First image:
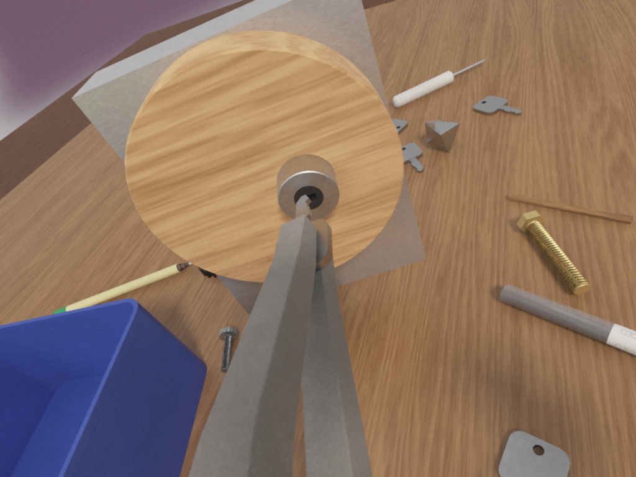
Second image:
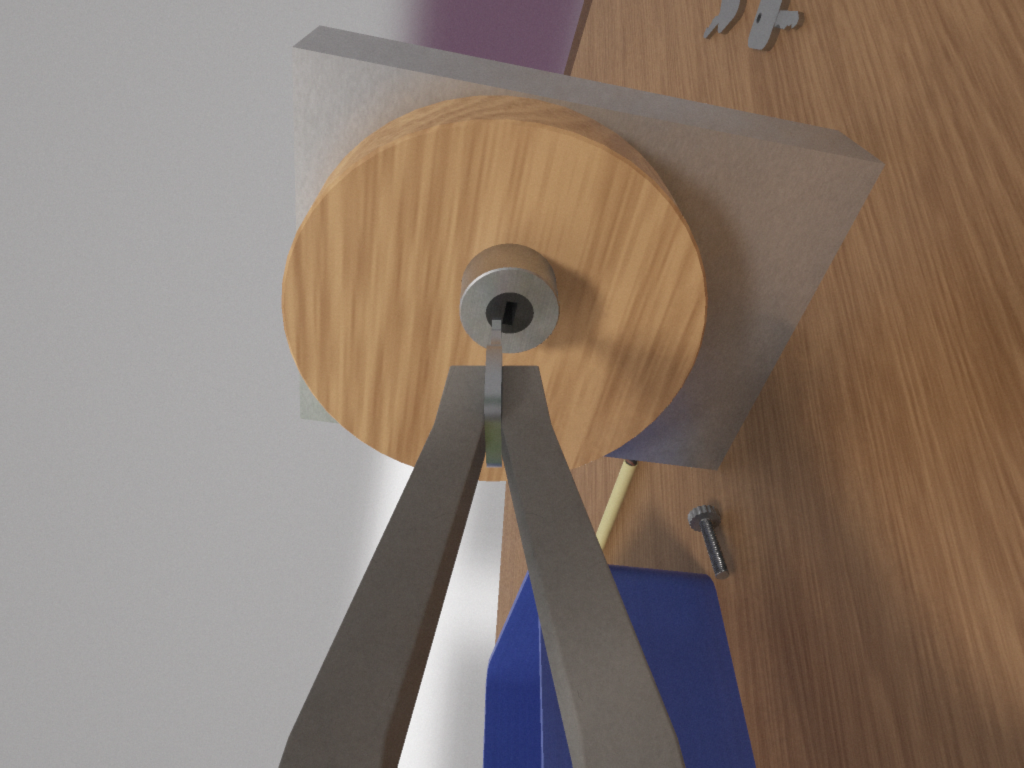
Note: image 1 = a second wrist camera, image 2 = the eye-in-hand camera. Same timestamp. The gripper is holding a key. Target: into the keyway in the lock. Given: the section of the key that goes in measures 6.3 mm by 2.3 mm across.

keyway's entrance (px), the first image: (308, 198)
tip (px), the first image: (304, 197)
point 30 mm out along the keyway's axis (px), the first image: (315, 247)
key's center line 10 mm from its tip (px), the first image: (304, 213)
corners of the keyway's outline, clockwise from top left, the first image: (299, 198), (315, 192), (317, 198), (302, 203)
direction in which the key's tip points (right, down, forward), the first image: [0.00, -0.69, 0.72]
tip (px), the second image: (496, 320)
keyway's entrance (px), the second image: (509, 313)
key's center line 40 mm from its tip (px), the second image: (493, 440)
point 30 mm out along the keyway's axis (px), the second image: (511, 386)
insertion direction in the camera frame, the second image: [-0.02, -0.62, 0.79]
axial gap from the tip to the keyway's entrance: 3 mm
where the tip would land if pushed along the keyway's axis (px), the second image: (496, 314)
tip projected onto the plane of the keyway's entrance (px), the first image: (304, 192)
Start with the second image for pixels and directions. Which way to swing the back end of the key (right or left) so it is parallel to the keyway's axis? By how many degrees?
right, 1 degree
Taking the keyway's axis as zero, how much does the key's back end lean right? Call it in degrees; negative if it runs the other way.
-1
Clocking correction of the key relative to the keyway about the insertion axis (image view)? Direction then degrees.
CW 11 deg
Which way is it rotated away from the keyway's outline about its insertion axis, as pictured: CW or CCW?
CCW
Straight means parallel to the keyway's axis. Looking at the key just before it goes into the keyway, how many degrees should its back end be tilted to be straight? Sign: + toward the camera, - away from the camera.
+5°
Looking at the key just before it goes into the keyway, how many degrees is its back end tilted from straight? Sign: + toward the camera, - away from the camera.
-5°
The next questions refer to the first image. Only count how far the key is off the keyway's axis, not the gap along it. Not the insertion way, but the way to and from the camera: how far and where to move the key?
3 mm farther from the camera
